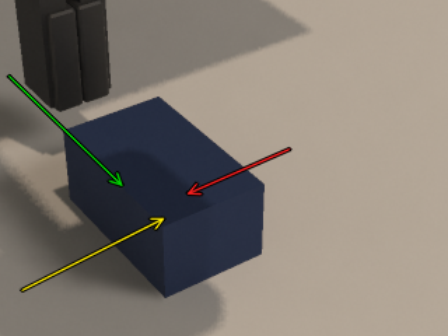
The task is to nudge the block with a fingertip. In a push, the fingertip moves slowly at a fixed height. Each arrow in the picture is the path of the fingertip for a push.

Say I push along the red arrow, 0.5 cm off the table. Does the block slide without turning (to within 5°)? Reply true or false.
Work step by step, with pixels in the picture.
The push goes from (289, 149) to (188, 193).
In the picture, it goes mostly left.
The center of mass is at (161, 191). Projected to the push's height, it's at (162, 204).
The push's line passes through the center of mass.
Pushing left, through the center of mass, slides it with almost no turn.
Answer: true
